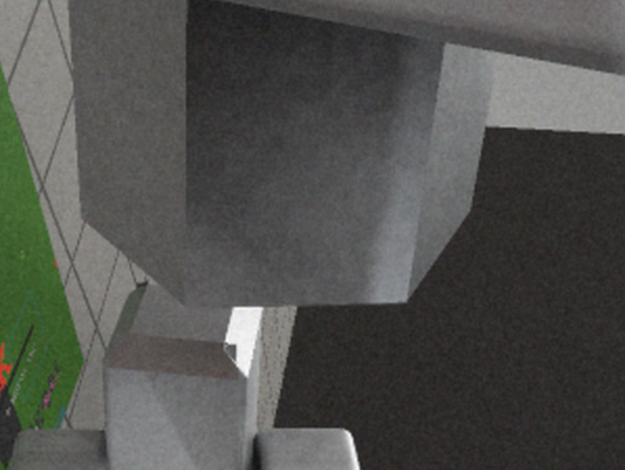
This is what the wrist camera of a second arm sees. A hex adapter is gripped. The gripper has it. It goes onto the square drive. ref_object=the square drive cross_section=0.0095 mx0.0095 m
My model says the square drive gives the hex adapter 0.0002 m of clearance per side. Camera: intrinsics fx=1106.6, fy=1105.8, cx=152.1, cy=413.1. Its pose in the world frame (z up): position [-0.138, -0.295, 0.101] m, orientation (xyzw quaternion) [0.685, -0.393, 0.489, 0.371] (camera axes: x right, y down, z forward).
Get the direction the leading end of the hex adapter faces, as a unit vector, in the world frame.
[-0.48, -0.88, -0.04]

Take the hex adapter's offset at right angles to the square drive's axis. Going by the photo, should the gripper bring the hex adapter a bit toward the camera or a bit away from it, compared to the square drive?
A bit away from the camera, 4 mm.

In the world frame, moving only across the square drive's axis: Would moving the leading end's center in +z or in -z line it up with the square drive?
-z

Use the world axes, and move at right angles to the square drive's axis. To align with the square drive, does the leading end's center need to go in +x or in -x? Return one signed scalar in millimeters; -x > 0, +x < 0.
-3

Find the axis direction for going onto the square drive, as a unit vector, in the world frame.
[-0.48, -0.88, -0.04]

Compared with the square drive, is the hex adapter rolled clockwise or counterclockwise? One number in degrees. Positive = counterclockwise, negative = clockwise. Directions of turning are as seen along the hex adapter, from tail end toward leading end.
12

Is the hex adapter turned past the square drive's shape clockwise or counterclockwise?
counterclockwise

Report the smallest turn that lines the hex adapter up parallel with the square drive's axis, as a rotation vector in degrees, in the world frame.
[0, 0, 0]

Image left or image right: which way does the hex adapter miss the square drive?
Image right

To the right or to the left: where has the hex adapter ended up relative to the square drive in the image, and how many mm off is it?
To the right, 5 mm

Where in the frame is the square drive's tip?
(184, 312)

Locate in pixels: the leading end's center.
(275, 218)

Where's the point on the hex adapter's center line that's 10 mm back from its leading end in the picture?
(285, 47)

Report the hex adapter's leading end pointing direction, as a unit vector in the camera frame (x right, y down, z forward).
[0.01, 0.79, 0.61]

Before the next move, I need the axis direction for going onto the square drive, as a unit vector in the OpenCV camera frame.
[0.02, 0.79, 0.61]

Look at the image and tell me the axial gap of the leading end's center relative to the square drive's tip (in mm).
9 mm

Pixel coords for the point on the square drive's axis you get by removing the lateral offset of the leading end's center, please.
(185, 186)

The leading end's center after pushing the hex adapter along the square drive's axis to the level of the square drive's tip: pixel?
(268, 348)
